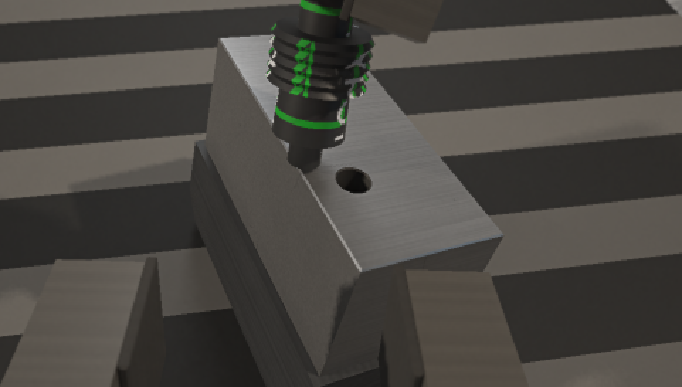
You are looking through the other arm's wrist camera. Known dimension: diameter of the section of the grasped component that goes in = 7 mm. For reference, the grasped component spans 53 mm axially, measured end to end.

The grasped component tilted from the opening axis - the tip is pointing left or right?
Right
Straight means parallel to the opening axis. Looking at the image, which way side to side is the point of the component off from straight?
Right
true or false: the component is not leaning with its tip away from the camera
true
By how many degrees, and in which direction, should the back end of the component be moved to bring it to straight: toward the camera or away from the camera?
13.8°, toward the camera
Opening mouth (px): (353, 180)
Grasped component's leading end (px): (303, 162)
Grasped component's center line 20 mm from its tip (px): (318, 69)
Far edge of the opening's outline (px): (356, 169)
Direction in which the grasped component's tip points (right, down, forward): [-0.14, 0.89, 0.43]
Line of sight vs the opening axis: 49.3°
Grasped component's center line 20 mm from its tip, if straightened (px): (324, 82)
